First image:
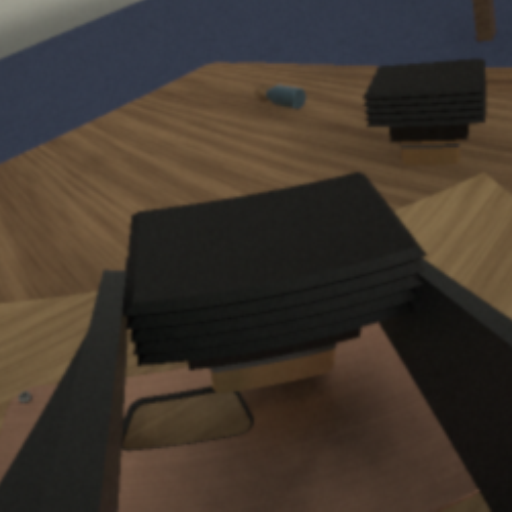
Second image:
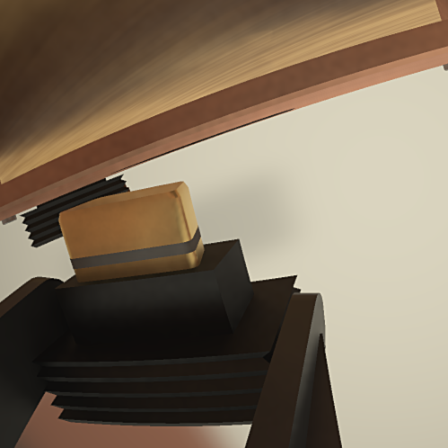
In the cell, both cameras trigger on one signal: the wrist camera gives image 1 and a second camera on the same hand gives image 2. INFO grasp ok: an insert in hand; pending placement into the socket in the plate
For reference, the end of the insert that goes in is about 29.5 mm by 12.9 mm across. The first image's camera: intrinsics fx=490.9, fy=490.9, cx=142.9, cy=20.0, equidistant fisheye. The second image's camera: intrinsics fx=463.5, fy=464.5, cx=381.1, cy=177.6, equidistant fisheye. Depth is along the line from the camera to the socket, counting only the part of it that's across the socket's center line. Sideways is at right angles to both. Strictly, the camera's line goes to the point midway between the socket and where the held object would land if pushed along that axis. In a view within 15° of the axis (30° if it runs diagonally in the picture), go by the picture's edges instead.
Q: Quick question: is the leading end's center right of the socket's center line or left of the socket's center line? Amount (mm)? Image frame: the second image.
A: Left, 18 mm
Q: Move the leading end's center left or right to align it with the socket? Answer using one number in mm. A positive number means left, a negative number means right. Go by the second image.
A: -18
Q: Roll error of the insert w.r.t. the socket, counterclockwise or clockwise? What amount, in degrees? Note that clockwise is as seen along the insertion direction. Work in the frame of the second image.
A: 0.0 deg
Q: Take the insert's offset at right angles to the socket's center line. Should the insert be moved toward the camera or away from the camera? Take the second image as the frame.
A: toward the camera
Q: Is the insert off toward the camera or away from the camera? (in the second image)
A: away from the camera
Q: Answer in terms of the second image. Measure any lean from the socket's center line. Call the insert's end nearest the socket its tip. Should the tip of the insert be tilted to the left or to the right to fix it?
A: The tip should be tilted to the left.
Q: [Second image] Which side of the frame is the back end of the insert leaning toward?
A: Left
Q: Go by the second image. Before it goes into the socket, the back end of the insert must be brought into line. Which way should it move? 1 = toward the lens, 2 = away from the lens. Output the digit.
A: 1
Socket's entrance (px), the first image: [183, 417]
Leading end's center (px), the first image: [271, 366]
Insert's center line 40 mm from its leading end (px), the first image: [265, 248]
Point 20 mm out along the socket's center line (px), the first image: [161, 374]
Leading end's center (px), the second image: [125, 196]
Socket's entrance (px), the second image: [206, 138]
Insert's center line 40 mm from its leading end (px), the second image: [182, 369]
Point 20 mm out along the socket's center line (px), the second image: [245, 248]
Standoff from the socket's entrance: 5 mm
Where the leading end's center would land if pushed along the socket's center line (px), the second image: [117, 172]
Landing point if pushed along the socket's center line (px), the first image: [273, 376]
